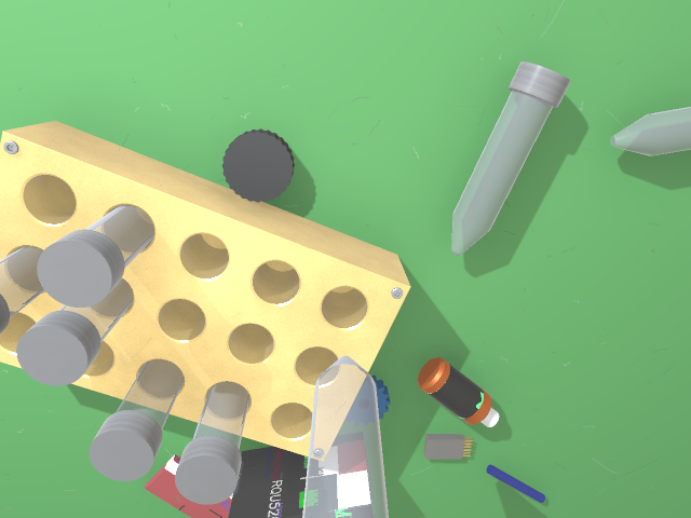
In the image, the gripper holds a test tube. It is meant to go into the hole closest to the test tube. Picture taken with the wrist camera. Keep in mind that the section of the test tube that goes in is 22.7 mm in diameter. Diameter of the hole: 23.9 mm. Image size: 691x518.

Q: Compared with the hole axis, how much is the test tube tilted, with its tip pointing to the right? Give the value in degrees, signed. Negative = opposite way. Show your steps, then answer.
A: Tip at [345, 361]
50 mm back along its center line: [345, 445]
If it were straight, that would be at [352, 444]
The difference has a component of 7.2 px to the left
At about 3.18 px/mm, that's 7.2 / 3.18 = 2.3 mm
Its rear end leans asin(2.3 / 50) = 3° that way, so its tip points to the right
=> 3

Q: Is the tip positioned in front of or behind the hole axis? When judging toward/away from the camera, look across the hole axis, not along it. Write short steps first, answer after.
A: Tip at [345, 361], hole at [344, 308]
Gap along the axis ≈ 61.5 mm
Pushed straight in, it lands at [340, 299]
Its miss has a component of 9.8 px toward the viewer
Scale that way ≈ 1.77 px/mm
Offset = 9.8 / 1.77 = 5.5 mm
=> in front

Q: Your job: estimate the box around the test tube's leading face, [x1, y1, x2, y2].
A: [338, 355, 352, 367]

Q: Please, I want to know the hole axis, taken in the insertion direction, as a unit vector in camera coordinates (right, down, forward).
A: [-0.05, -0.34, 0.94]

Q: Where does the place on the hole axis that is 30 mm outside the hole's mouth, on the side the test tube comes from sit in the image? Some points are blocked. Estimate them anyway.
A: [347, 336]

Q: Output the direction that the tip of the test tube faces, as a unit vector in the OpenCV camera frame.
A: [0.00, -0.34, 0.94]
